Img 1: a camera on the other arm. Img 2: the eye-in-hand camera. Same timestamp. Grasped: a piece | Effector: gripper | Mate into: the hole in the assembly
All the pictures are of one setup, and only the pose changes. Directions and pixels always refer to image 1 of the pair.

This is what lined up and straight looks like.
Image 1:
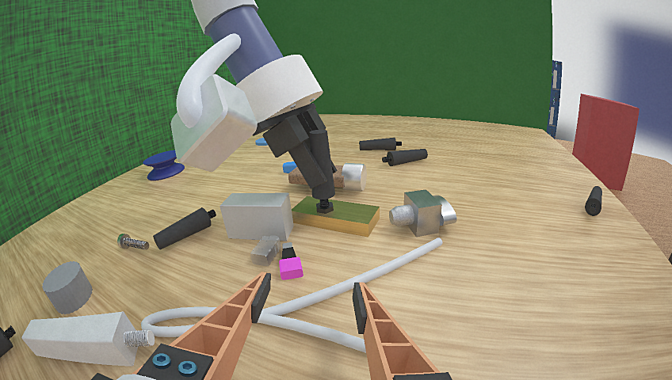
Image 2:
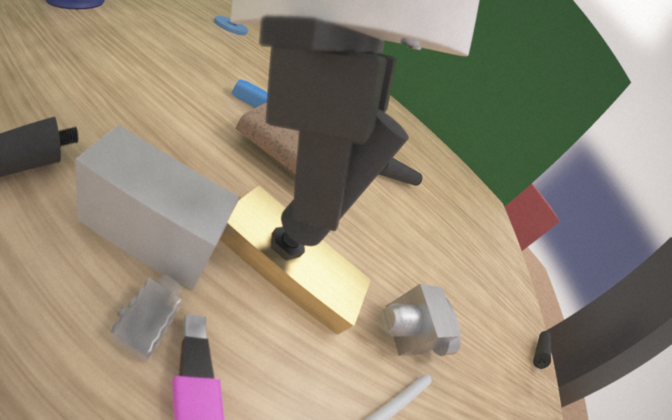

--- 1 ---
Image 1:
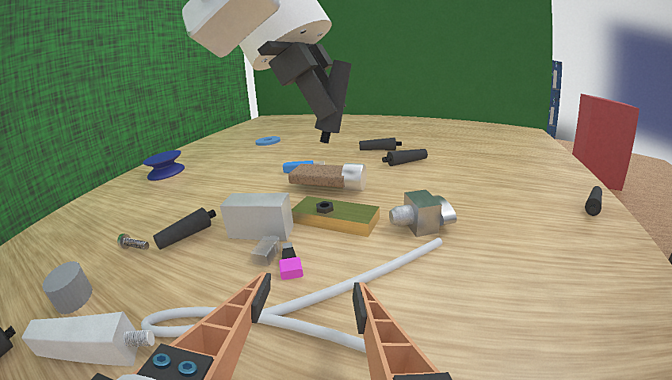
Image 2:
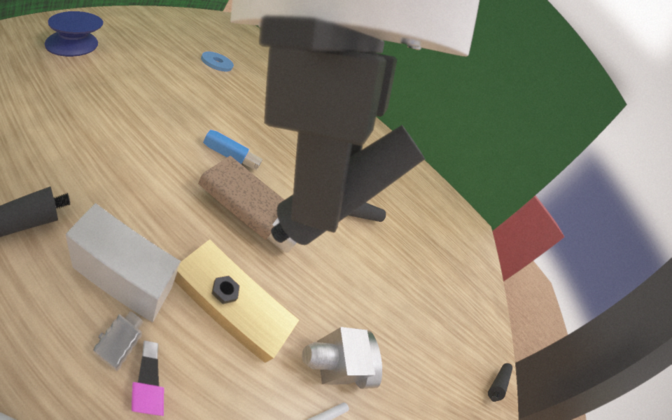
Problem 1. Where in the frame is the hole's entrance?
[324, 205]
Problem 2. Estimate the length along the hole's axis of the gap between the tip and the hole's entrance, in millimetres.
58 mm

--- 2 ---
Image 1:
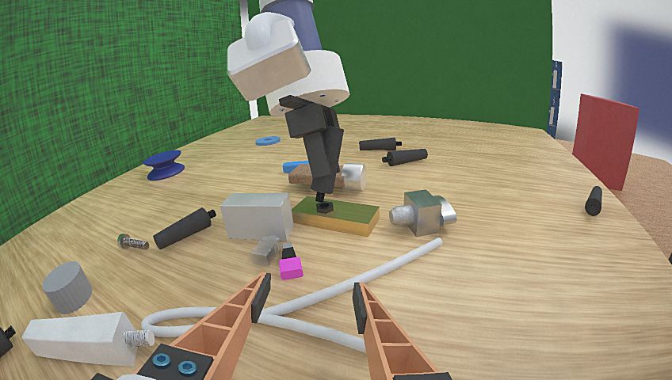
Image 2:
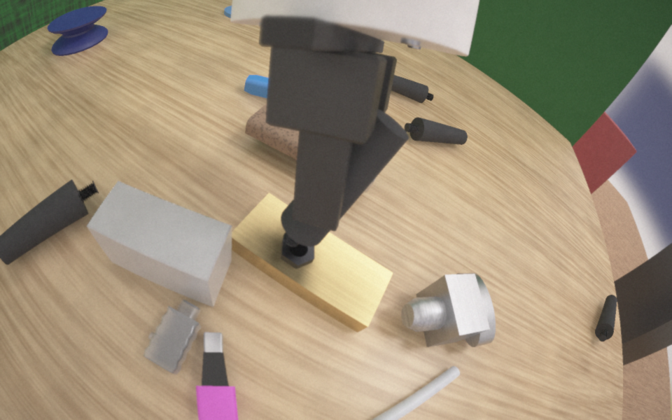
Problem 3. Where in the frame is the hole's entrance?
[324, 205]
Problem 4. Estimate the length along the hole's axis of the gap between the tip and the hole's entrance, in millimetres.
4 mm

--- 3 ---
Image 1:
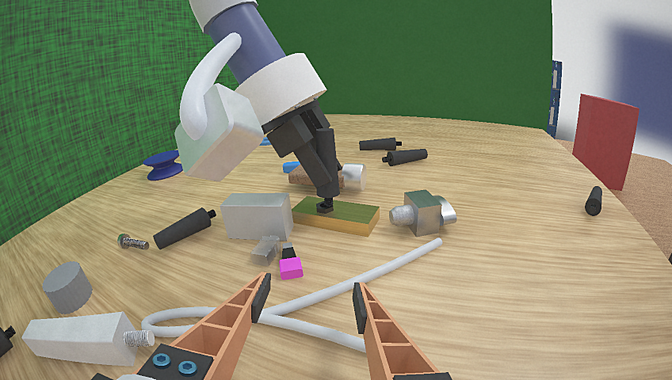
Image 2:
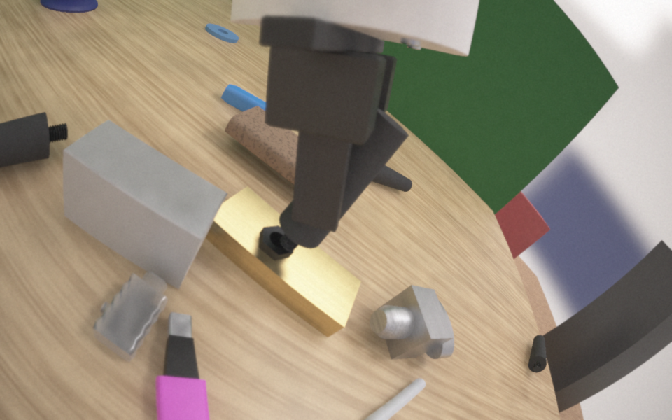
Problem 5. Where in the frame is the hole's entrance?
[324, 205]
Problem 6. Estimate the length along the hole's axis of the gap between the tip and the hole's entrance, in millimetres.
1 mm

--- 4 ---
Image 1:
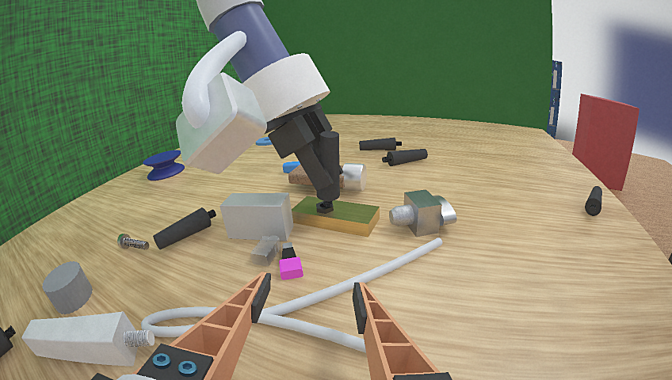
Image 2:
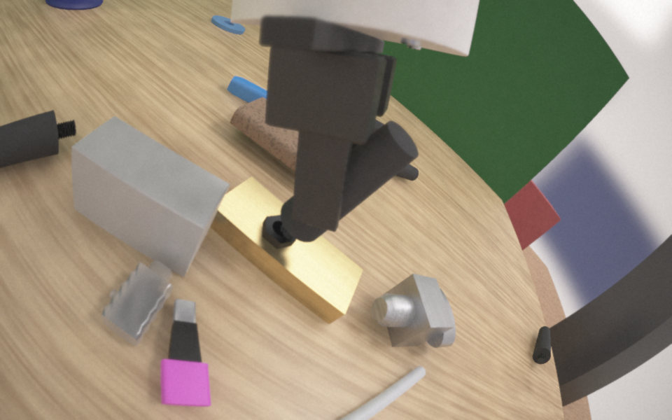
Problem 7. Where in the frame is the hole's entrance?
[324, 205]
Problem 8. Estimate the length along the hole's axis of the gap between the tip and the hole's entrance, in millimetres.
1 mm

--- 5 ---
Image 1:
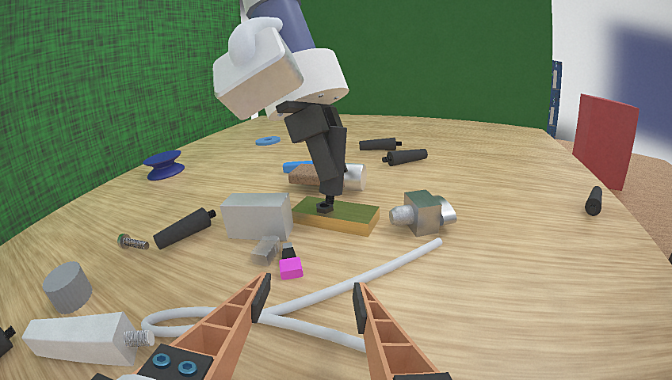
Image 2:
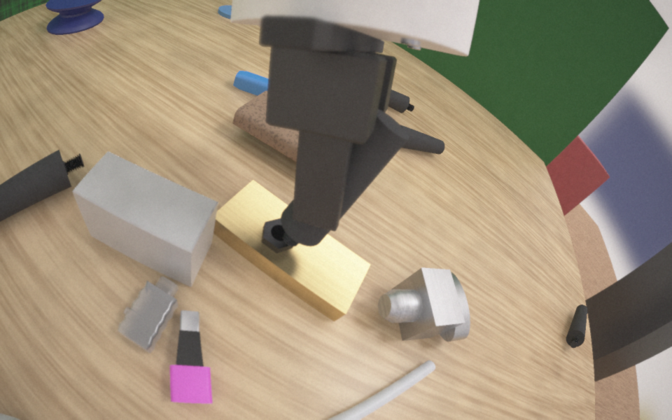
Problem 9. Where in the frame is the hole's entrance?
[324, 205]
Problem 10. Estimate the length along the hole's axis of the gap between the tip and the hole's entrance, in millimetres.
4 mm
